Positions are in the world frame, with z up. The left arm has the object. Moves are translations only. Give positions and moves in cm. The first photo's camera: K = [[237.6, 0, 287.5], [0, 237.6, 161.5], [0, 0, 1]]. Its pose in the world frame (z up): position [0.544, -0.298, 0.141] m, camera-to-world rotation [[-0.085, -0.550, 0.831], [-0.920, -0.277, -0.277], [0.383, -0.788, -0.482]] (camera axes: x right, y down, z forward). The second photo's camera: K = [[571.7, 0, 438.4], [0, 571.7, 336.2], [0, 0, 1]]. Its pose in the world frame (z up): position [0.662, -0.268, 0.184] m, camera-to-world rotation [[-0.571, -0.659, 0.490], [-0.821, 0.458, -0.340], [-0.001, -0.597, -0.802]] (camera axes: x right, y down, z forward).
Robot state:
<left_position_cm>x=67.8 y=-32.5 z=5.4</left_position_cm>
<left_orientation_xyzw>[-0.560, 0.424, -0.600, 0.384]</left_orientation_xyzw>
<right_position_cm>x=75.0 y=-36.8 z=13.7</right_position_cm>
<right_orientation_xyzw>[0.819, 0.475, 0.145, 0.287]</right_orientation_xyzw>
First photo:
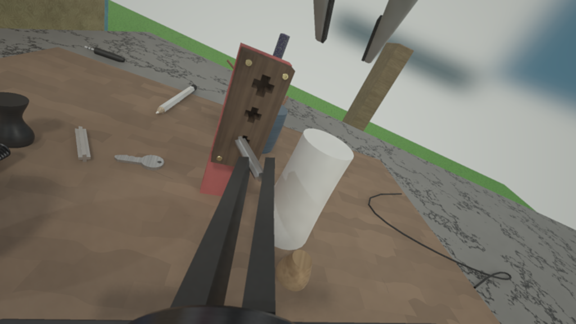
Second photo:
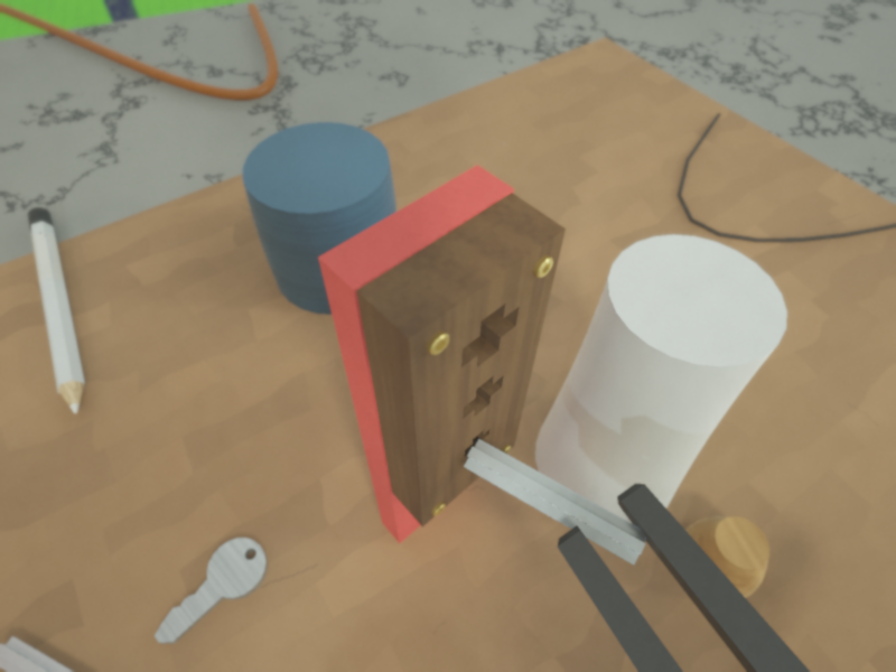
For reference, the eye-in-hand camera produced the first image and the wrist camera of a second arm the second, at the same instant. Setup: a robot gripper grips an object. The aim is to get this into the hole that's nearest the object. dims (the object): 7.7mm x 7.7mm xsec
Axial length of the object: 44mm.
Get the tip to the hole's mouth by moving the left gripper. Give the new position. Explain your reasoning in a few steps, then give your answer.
Now at x=67.8 y=-32.5 z=5.4
Move by x=0.2 y=-0.3 z=0.0
x: 67.8 + 0.2 = 68.0
y: -32.5 - 0.3 = -32.8
z: 5.4 + 0.0 = 5.4
Answer: x=68.0 y=-32.8 z=5.4

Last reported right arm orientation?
[0.819, 0.475, 0.145, 0.287]
